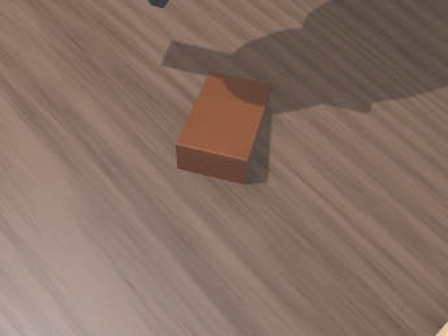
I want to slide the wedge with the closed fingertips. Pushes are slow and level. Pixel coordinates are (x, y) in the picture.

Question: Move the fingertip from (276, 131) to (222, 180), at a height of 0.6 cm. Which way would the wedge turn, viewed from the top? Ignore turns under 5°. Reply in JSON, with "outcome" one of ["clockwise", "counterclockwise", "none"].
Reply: {"outcome": "clockwise"}
